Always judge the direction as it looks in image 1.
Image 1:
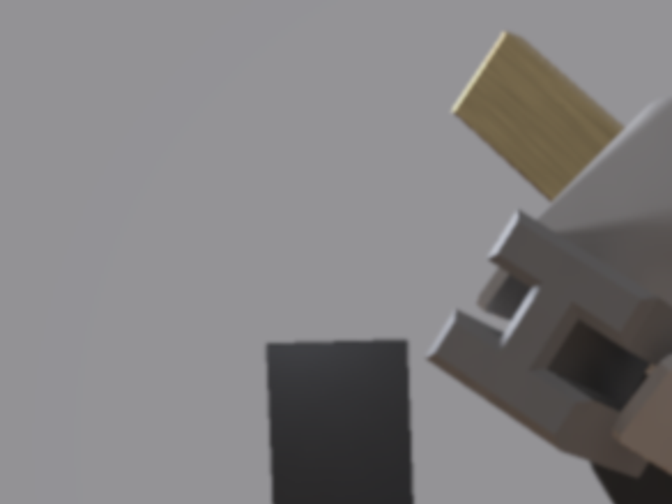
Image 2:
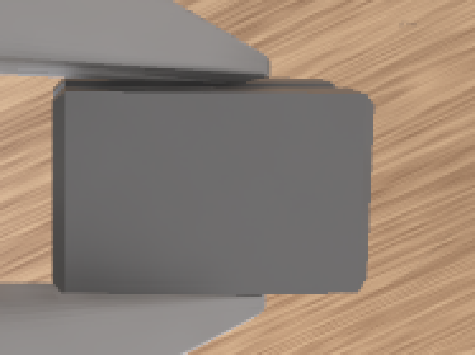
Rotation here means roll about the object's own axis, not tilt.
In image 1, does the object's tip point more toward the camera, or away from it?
Toward
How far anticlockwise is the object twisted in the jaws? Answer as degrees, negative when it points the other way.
+10
